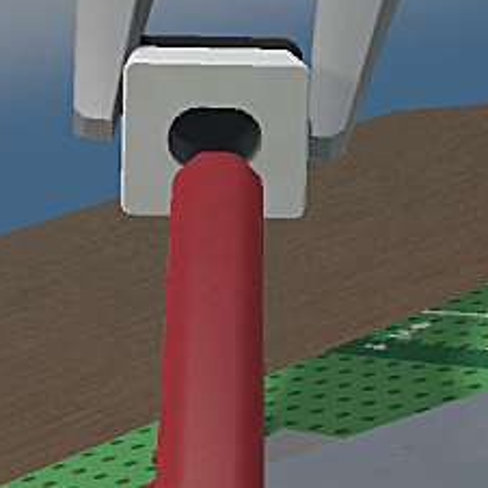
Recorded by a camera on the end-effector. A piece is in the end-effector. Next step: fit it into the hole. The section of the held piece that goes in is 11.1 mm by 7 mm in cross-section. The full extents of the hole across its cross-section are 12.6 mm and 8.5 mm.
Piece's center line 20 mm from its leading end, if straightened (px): (221, 186)
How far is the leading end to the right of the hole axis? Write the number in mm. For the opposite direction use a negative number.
0
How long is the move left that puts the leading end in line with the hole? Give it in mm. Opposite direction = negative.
0
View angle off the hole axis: 6°
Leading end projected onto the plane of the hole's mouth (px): (215, 152)
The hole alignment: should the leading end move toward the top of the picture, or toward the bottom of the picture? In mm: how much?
2 mm up
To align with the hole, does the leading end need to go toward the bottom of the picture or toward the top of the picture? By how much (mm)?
2 mm up
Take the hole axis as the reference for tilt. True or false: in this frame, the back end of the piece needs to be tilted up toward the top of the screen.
True
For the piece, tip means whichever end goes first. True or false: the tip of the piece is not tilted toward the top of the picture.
False
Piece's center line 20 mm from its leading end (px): (215, 276)
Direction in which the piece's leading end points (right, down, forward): [0.06, -0.70, 0.71]
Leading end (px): (217, 165)
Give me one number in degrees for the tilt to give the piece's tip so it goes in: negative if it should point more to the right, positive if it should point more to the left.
+2°
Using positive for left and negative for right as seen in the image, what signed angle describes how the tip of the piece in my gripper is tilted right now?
-2°
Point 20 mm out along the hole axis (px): (218, 156)
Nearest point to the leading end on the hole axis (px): (217, 151)
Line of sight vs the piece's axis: 39°
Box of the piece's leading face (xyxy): [191, 151, 244, 179]
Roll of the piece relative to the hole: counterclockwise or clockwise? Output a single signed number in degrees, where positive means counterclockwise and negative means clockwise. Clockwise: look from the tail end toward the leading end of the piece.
-1
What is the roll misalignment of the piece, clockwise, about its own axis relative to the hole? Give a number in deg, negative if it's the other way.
1
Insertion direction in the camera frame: [0.04, -0.21, 0.98]
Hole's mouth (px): (214, 139)
